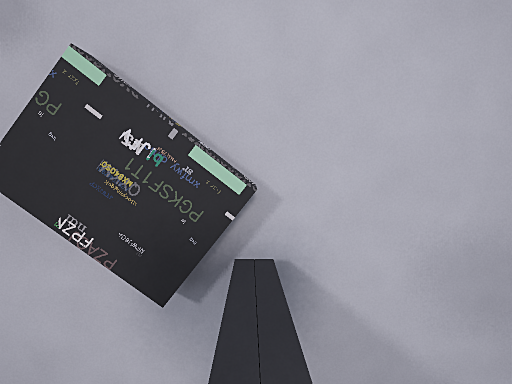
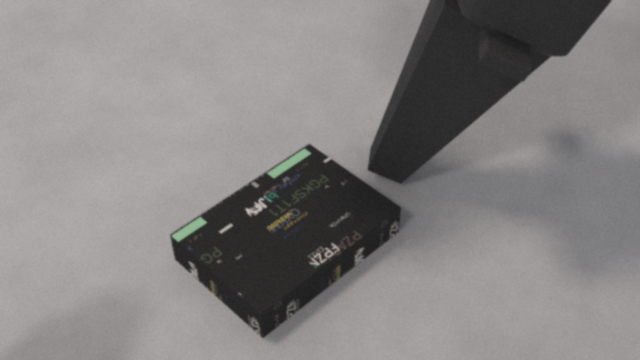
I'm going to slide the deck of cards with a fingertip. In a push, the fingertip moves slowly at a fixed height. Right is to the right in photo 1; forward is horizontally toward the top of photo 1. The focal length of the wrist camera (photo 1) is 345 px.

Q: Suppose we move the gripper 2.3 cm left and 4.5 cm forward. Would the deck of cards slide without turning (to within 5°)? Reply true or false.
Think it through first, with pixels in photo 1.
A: The push goes from (253, 272) to (194, 164).
In photo 1, it goes mostly up.
The center of mass is at (126, 180).
The push's line passes right of the center of mass.
Pushing up, right of the center of mass, turns it counterclockwise.
Answer: false

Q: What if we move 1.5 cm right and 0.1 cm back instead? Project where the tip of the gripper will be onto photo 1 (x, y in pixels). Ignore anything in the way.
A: (289, 273)

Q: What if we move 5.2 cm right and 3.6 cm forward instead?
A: (380, 186)

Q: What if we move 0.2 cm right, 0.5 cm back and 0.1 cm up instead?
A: (257, 285)

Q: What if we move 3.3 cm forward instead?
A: (253, 193)

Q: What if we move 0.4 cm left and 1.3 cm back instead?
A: (245, 301)
